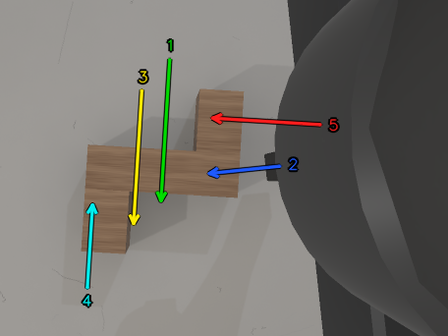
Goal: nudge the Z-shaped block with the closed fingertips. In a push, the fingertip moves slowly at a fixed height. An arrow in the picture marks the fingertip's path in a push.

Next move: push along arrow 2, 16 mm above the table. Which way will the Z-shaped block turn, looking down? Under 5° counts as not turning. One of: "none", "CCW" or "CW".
none
